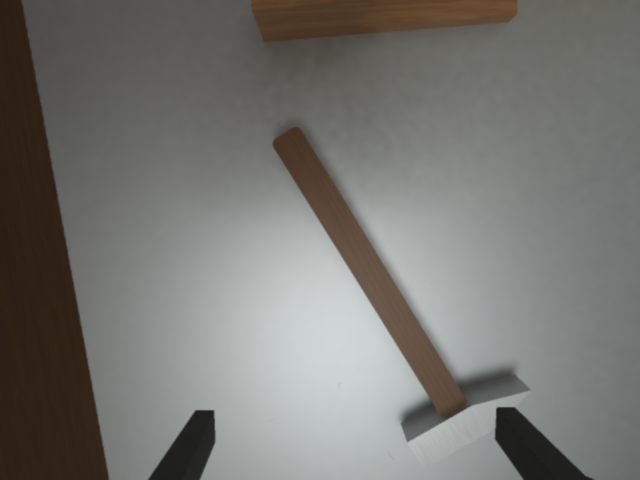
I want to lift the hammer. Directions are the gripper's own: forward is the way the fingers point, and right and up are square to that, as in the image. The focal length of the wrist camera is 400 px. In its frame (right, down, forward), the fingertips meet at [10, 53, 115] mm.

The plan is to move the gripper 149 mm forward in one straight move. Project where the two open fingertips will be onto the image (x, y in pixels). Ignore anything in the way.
[273, 293] and [396, 292]

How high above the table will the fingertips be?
27 mm

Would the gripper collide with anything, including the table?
No.
